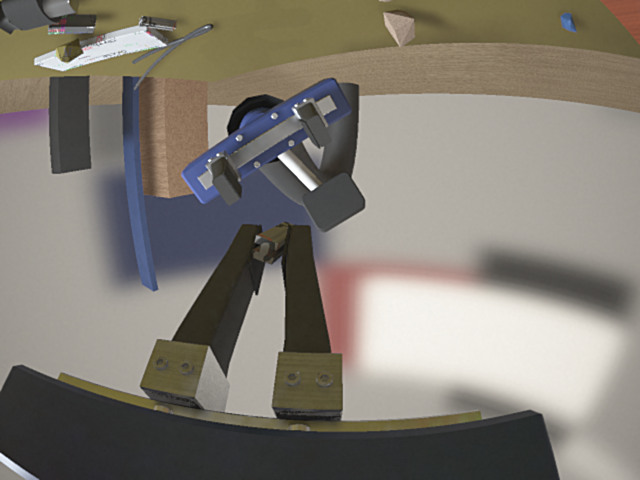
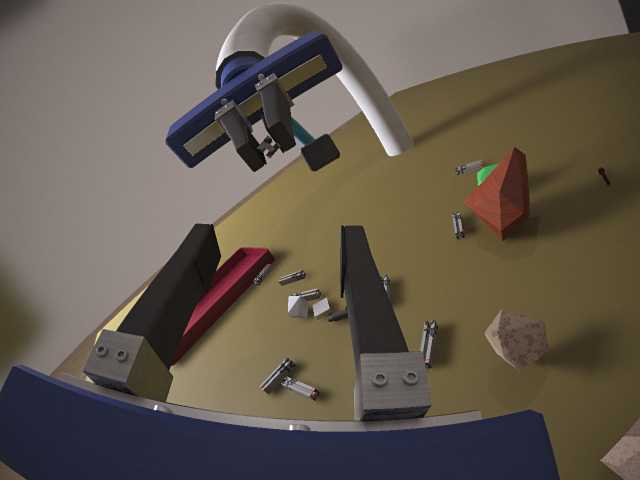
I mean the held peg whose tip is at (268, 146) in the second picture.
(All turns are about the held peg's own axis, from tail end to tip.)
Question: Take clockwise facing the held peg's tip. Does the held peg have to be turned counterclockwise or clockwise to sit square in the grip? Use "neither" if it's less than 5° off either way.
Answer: clockwise

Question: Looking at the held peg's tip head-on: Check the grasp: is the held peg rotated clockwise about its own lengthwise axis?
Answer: no

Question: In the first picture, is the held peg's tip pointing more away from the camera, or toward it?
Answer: away

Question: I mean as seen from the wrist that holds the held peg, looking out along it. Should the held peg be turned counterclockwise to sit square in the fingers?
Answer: yes

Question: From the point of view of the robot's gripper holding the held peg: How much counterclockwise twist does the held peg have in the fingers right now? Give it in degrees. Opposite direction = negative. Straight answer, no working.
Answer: -18
